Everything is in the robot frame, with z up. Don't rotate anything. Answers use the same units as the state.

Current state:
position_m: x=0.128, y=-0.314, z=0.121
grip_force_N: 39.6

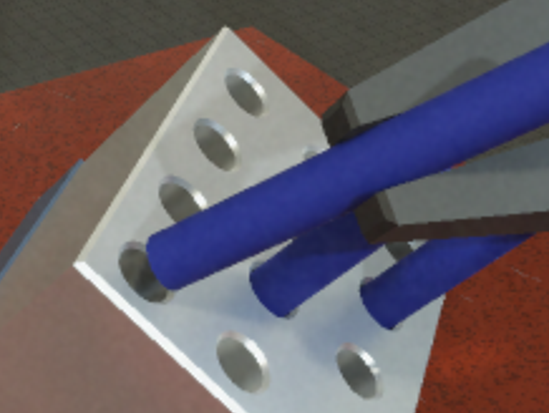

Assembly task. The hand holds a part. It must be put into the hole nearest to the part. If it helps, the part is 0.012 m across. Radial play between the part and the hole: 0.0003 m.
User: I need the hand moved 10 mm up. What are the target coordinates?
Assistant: x=0.128, y=-0.314, z=0.131
